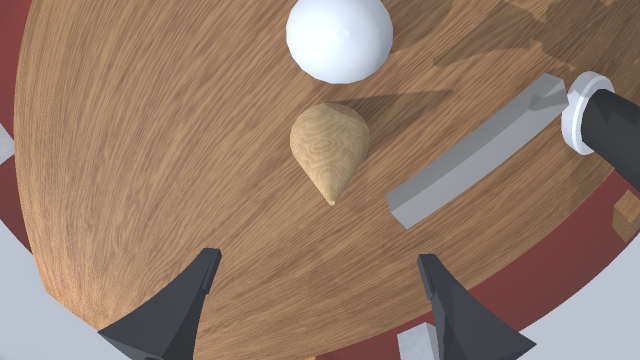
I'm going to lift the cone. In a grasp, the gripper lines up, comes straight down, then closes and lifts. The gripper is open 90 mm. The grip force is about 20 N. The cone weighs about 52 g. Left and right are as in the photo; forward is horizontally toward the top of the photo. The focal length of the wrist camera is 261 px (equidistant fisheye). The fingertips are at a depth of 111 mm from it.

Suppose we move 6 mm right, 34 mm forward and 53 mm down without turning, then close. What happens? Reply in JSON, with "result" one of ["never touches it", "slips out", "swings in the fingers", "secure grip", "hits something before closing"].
{"result": "never touches it"}

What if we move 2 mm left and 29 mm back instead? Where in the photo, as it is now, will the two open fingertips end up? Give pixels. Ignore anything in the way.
(232, 287) and (399, 292)

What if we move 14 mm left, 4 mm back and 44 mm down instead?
(223, 200) and (373, 205)

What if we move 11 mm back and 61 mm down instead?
(253, 194) and (389, 198)

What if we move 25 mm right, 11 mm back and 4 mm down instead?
(278, 263) and (454, 261)

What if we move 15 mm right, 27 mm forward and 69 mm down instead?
(272, 135) and (418, 140)

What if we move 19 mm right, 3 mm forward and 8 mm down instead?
(263, 237) and (450, 237)

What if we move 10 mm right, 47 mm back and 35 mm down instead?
(267, 260) and (401, 262)

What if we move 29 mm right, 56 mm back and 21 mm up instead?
(289, 345) and (443, 338)
